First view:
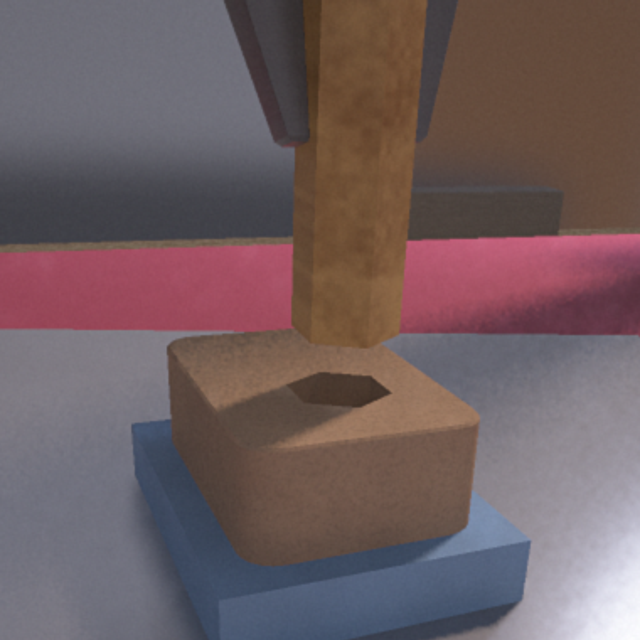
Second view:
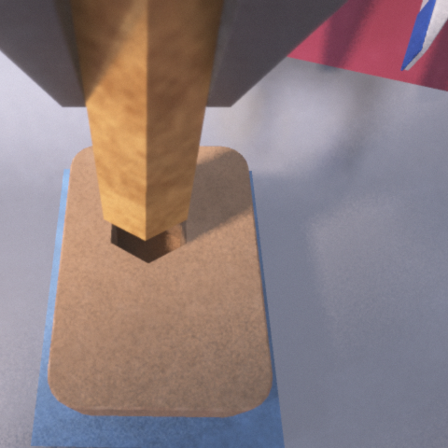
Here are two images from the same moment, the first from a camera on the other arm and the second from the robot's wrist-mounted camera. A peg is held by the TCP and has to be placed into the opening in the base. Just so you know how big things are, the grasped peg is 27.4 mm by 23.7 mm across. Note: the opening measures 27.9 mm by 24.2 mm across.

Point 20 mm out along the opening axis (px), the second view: x=149, y=191
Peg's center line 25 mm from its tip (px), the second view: x=145, y=143
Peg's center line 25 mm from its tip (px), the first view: x=350, y=229
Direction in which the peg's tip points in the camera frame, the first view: [-0.06, 0.87, 0.49]
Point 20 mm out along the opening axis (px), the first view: x=341, y=313
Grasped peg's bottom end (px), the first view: x=344, y=329
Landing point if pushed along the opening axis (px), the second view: x=145, y=223
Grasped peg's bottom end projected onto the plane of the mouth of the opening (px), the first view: x=342, y=388
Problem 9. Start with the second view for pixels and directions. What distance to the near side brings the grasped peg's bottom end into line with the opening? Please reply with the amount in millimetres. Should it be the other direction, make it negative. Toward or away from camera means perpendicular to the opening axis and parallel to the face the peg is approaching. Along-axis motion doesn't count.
0
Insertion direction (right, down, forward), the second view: [0.00, 0.46, 0.89]
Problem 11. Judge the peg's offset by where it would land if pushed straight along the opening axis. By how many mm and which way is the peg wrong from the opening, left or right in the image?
1 mm left
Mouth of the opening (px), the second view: x=148, y=223
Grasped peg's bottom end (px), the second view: x=145, y=199
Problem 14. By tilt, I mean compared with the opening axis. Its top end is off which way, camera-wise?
Away from the camera.
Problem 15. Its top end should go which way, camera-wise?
Toward the camera.
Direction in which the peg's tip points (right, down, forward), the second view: [-0.01, 0.51, 0.86]
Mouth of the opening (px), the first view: x=339, y=388
